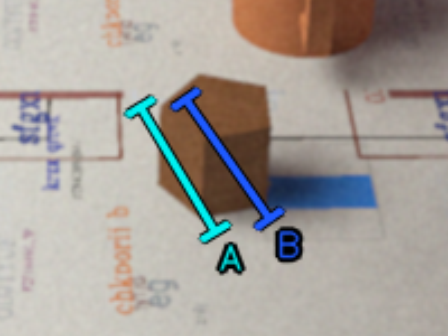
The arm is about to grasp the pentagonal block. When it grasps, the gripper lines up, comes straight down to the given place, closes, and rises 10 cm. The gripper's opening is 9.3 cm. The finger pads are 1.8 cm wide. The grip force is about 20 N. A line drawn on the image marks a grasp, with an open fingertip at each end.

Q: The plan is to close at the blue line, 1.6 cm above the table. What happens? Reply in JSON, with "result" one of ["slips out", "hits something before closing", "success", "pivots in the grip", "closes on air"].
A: {"result": "success"}
